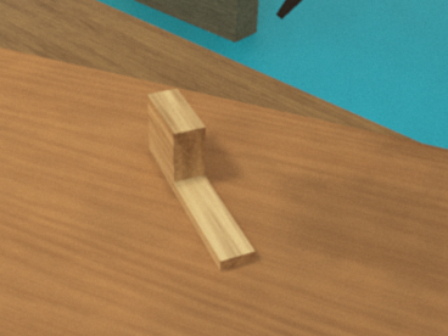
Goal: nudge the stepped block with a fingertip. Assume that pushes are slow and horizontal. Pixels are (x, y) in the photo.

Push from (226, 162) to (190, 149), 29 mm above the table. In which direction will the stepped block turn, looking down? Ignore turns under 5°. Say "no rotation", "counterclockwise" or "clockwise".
no rotation
